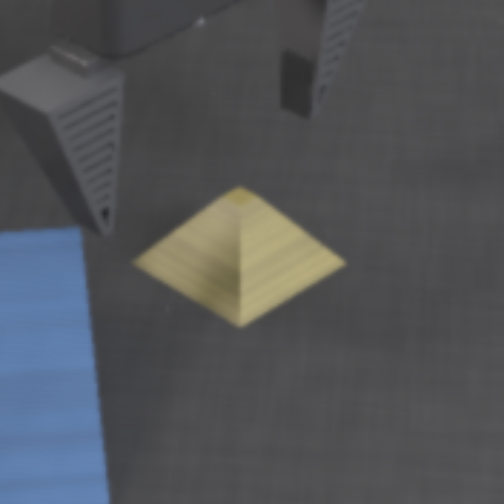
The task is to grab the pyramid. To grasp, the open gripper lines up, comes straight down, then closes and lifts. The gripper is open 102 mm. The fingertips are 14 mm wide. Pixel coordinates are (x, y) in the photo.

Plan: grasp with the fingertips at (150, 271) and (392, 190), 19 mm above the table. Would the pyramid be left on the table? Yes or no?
Yes
